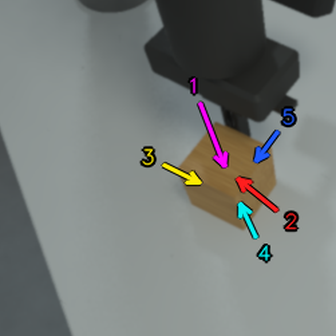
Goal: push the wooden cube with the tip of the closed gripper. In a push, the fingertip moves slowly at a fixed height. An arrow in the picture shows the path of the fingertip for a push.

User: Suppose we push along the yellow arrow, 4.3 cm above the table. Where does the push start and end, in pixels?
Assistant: From (164, 165) to (199, 182)

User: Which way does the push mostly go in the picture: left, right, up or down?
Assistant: right

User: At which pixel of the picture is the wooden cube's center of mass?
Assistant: (229, 177)

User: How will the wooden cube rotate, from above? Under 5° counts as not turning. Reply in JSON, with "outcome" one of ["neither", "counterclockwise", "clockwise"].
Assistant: {"outcome": "counterclockwise"}
